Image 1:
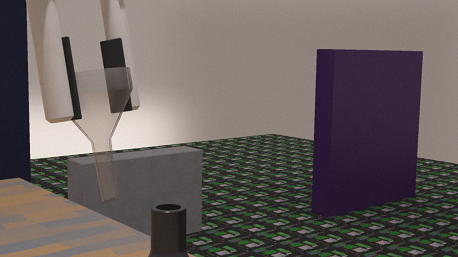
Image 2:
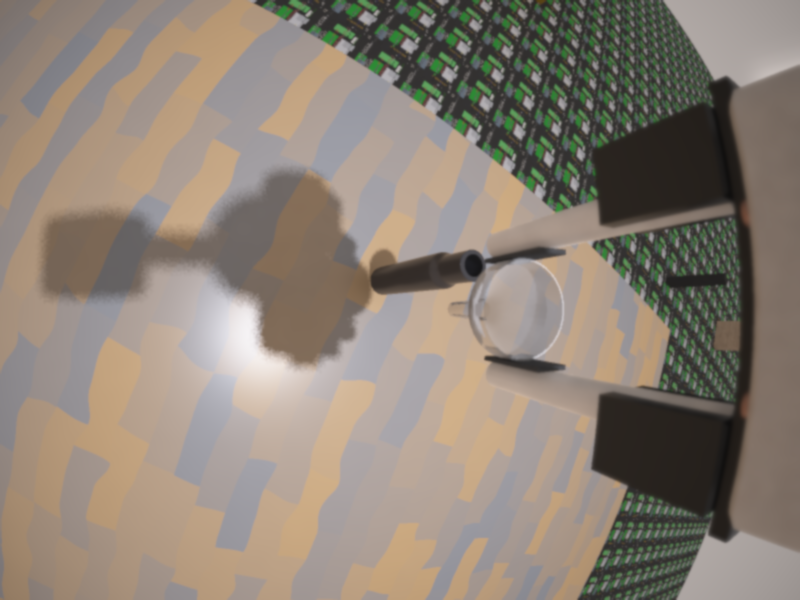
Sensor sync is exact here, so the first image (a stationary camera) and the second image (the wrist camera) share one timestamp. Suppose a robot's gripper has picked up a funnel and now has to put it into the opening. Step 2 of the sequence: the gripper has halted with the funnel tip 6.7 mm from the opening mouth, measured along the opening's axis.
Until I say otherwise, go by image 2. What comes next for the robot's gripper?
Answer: Tilt the funnel's back end 9.8° to the far side, pivoting on its tip. Shift the funnel 21.9 mm toward the top of the picture and 20.5 mm to the far side. Then slide it straight in.
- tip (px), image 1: [110, 200]
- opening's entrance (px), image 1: [168, 207]
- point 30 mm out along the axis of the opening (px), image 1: [168, 148]
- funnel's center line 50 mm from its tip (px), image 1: [94, 97]
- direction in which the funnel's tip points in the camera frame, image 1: [0.14, 0.99, 0.06]
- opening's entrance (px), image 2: [473, 265]
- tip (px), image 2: [454, 309]
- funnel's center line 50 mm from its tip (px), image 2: [508, 309]
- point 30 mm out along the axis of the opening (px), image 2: [511, 259]
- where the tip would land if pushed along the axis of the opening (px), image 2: [447, 309]
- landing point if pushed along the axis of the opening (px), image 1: [110, 213]
